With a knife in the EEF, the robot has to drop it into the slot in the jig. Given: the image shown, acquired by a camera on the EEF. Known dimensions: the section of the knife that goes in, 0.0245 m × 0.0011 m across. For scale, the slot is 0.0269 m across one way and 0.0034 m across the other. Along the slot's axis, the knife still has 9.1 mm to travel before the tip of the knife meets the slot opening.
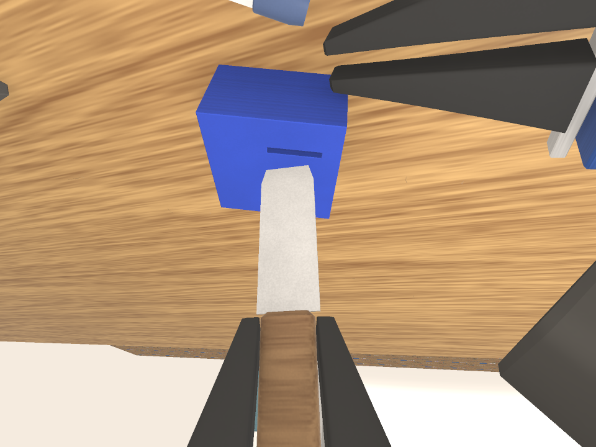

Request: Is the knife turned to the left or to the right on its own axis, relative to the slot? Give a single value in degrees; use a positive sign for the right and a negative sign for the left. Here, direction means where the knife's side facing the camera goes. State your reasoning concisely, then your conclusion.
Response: Across its tip, its midline runs from [267, 170] to [307, 165]
Matched to the slot, that would run from [266, 167] to [307, 167]
So it's rolled about 11° to the left
So: -11
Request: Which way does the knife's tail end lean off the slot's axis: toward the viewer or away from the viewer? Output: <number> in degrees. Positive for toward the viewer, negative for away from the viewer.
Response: -8
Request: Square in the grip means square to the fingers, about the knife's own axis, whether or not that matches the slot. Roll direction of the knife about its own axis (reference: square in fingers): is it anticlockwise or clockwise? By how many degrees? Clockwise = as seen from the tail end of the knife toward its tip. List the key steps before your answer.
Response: Across its tip, its midline runs from [267, 170] to [307, 165]
Square in the fingers, that would run from [266, 167] to [307, 167]
So it's rolled about 11° anticlockwise
So: 11° anticlockwise
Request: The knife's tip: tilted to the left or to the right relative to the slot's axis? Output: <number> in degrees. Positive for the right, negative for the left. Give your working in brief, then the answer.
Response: Tip at [287, 167]
50 mm back along its center line: [287, 268]
If it were straight, that would be at [270, 260]
The difference has a component of 18.8 px to the right
At about 2.54 px/mm, that's 18.8 / 2.54 = 7.4 mm
Its tail end leans asin(7.4 / 50) = 9° that way, so its tip points to the left
So: -9
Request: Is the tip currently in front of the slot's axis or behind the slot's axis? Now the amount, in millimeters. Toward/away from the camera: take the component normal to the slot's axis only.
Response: 1.7 mm behind
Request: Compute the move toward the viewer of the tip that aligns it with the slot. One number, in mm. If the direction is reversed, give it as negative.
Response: 1.7
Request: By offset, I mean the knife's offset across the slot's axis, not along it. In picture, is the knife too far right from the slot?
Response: No
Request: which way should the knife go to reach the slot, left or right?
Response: right
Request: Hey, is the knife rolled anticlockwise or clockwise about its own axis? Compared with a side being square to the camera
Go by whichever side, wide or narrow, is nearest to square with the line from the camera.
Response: anticlockwise
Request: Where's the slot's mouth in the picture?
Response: [294, 153]
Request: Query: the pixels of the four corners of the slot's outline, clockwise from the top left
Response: [266, 147], [321, 153], [321, 158], [266, 152]
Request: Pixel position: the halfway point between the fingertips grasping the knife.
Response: [288, 326]
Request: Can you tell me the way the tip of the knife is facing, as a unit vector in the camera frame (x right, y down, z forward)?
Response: [-0.02, -0.89, 0.45]
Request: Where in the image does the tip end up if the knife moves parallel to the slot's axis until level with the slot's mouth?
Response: [289, 154]
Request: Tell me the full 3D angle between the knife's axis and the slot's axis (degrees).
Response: 11
